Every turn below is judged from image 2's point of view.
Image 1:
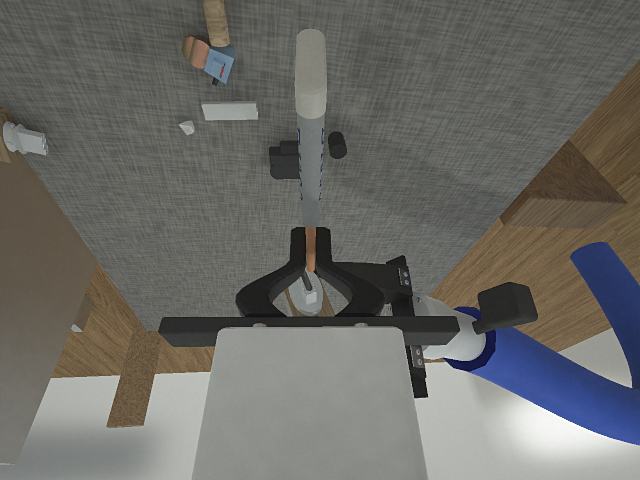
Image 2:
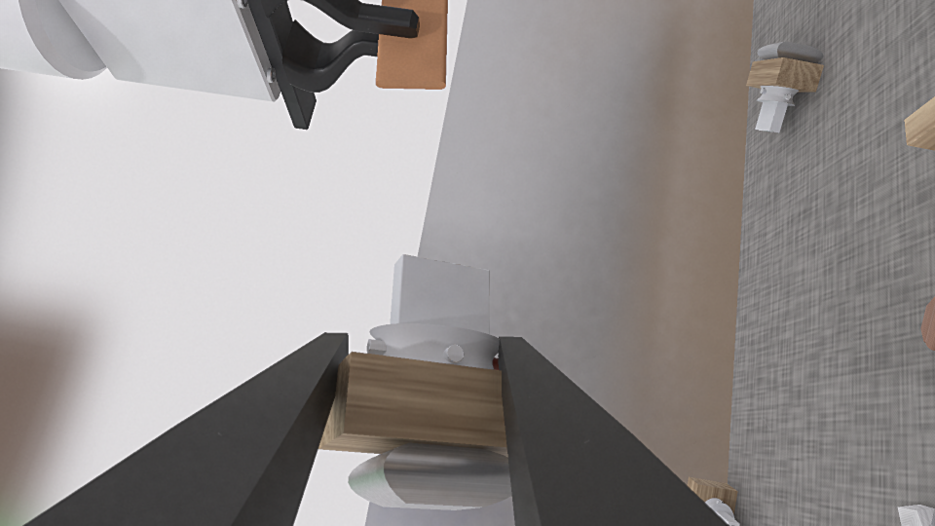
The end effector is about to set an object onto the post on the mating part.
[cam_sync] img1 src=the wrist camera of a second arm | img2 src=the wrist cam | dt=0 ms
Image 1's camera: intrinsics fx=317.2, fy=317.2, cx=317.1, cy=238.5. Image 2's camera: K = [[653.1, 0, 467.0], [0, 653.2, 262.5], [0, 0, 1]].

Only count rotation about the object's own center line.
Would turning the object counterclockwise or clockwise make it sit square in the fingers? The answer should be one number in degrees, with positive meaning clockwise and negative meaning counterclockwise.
-21
